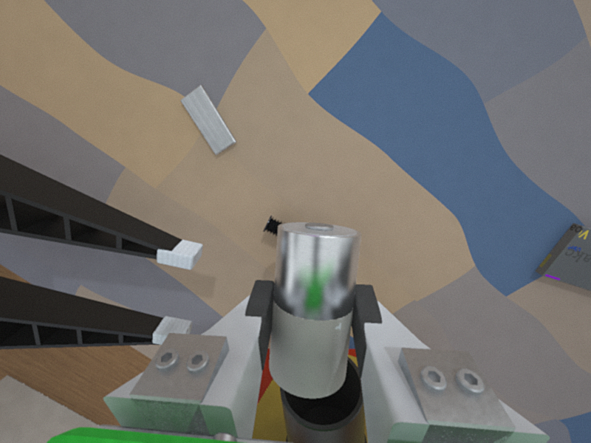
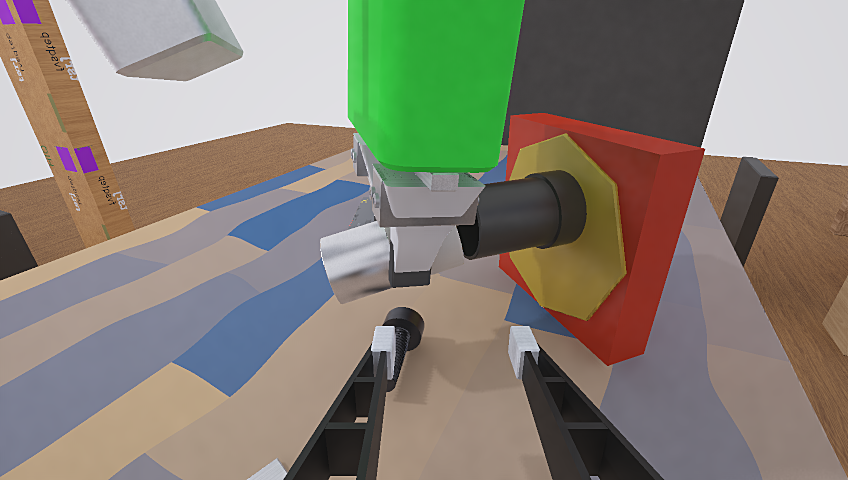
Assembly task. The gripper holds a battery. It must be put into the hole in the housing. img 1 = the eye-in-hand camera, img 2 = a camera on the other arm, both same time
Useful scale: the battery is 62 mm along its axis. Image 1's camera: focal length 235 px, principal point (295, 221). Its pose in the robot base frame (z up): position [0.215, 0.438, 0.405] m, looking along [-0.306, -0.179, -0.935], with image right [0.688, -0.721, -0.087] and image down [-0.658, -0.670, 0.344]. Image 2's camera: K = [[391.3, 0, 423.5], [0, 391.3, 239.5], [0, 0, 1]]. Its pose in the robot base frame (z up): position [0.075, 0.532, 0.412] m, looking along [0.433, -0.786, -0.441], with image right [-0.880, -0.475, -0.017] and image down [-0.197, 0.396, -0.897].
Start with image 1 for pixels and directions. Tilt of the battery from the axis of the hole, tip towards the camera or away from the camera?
towards
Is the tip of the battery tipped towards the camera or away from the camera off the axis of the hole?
towards
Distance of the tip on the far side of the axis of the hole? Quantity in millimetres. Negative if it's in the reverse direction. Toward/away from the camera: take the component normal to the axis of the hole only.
1.2
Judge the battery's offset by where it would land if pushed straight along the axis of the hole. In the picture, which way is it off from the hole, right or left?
left
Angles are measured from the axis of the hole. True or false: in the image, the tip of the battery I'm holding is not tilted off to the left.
False
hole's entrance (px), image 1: (321, 381)
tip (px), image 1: (307, 365)
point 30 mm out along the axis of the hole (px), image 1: (317, 328)
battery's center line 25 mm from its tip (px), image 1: (311, 312)
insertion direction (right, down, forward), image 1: [0.09, 0.94, 0.34]
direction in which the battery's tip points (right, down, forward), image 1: [-0.07, 0.99, 0.13]
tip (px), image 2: (452, 232)
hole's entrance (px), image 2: (463, 224)
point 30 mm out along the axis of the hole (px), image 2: (407, 233)
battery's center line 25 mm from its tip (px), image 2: (403, 248)
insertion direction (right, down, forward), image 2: [0.94, -0.17, 0.31]
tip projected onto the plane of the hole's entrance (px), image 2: (468, 229)
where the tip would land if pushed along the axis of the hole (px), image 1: (308, 379)
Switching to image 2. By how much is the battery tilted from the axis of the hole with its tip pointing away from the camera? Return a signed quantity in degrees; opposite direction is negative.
-13
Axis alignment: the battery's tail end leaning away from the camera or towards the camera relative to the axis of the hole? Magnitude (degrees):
13° away
